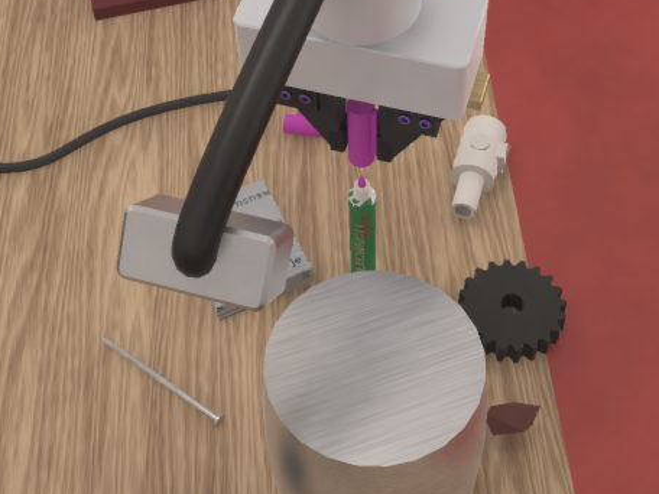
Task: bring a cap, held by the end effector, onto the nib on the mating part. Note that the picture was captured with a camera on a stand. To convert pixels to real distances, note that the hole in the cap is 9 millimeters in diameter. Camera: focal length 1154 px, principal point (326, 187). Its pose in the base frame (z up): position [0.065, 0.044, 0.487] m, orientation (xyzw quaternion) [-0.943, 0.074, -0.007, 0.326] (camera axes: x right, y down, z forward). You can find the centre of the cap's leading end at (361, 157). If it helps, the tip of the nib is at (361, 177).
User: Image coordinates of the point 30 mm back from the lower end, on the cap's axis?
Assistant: (360, 111)

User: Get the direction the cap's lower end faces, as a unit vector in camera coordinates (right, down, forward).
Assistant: [0.04, 0.59, 0.80]

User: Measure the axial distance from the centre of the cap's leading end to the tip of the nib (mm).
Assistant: 26.2 mm

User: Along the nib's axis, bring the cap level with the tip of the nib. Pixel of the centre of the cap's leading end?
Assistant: (362, 195)

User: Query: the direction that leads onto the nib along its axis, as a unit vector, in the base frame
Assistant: [0.00, 0.00, -1.00]

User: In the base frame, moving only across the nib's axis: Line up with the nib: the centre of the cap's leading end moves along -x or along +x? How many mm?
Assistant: +x, 1.4 mm

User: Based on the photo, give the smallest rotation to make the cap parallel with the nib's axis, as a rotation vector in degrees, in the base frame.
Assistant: [-1, 0, 0]

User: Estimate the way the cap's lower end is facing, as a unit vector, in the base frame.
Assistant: [0.01, 0.03, -1.00]

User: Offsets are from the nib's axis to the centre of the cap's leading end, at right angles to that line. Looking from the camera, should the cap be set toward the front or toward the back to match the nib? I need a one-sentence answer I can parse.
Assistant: It should be set toward the back.
